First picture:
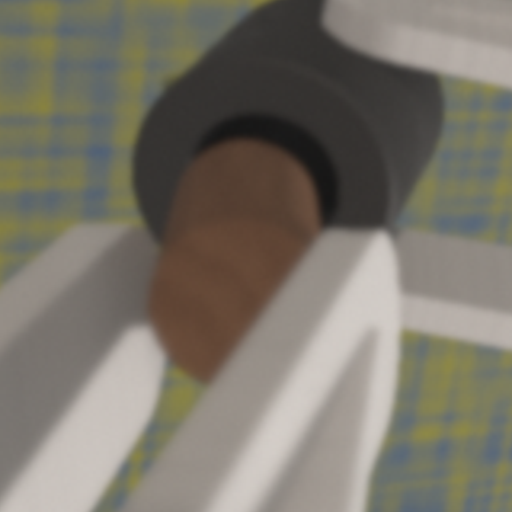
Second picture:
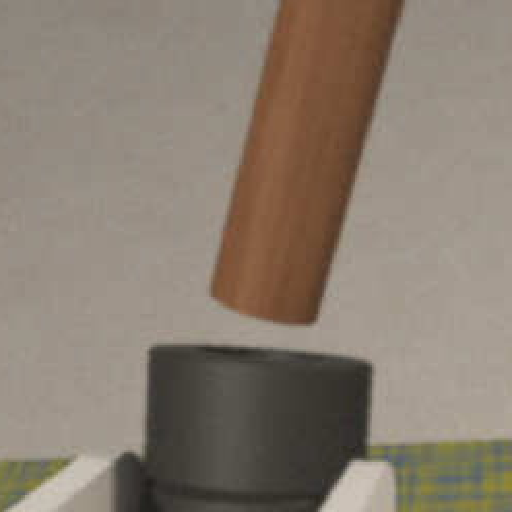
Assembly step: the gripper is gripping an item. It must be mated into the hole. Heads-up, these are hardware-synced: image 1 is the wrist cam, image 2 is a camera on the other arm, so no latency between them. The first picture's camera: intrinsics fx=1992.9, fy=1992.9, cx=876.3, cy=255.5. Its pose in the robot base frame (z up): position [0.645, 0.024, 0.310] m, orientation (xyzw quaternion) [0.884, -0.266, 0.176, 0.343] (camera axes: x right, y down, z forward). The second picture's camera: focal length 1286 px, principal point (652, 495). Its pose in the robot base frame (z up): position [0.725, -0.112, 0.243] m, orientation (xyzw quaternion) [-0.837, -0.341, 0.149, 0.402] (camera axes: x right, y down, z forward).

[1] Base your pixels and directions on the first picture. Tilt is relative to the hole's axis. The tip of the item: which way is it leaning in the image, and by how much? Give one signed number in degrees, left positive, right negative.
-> 14.6°
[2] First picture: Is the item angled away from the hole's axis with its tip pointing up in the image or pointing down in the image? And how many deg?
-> down, 9.8°
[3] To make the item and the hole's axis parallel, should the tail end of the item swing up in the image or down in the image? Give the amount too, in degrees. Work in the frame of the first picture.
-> down, 9.8°
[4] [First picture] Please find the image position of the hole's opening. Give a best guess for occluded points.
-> (263, 185)
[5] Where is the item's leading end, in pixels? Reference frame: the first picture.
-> (246, 207)
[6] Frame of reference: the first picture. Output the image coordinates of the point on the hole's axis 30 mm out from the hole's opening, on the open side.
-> (143, 339)
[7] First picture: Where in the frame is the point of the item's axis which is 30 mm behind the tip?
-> (241, 282)
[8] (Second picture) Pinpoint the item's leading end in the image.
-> (263, 305)
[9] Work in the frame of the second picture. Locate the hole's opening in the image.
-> (263, 353)
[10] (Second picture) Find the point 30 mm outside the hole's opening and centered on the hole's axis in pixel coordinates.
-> (280, 19)
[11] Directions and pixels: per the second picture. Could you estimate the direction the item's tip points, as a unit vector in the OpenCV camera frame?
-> [-0.34, 0.89, 0.31]
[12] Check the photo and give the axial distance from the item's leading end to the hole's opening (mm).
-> 4 mm
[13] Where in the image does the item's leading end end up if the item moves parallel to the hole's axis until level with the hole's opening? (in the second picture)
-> (261, 353)
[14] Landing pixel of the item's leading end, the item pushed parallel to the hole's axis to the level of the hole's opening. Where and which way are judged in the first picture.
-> (260, 188)
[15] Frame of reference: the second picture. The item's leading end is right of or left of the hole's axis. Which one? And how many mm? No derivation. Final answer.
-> 0 mm
